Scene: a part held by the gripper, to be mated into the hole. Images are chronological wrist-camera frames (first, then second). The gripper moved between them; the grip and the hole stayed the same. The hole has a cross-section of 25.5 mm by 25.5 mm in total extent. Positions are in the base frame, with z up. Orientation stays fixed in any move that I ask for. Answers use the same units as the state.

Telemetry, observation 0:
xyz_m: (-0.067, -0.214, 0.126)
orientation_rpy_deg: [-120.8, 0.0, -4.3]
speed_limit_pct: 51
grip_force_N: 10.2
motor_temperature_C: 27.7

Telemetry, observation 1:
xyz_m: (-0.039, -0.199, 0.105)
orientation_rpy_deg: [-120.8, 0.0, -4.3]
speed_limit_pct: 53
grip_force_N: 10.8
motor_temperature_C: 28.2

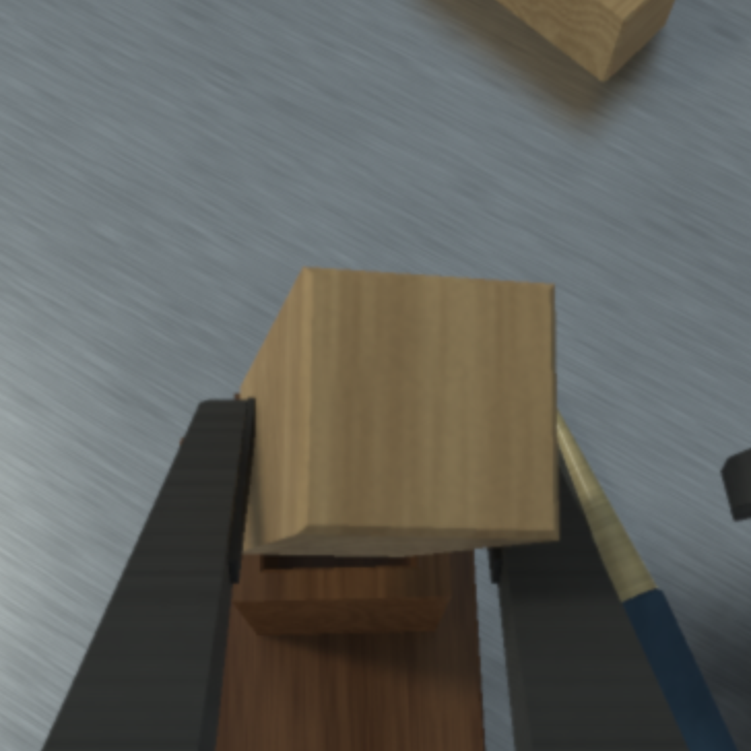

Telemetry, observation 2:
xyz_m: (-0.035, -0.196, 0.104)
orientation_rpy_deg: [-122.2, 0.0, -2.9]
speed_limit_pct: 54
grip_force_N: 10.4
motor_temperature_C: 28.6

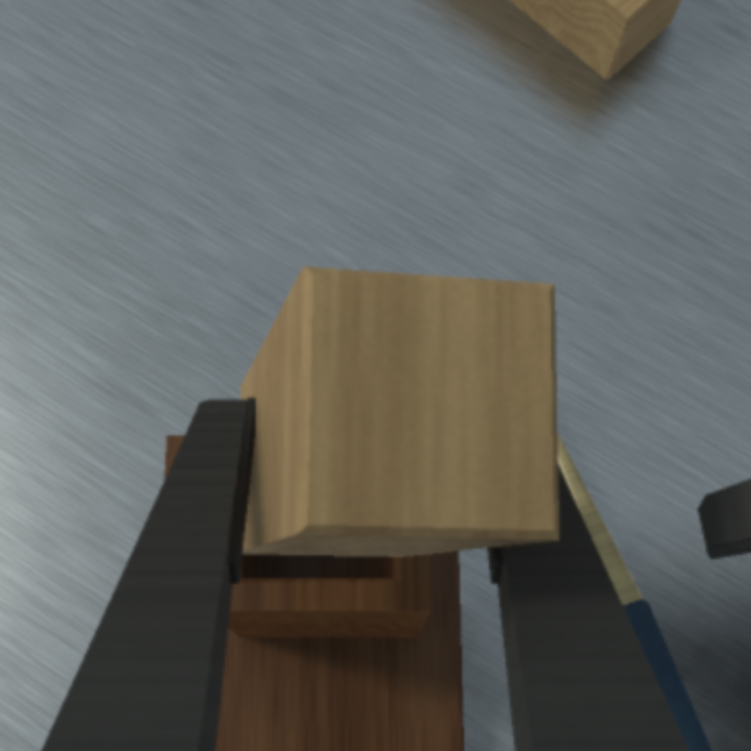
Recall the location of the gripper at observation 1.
(-0.039, -0.199, 0.105)

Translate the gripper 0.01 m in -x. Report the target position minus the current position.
(-0.010, 0.000, 0.000)
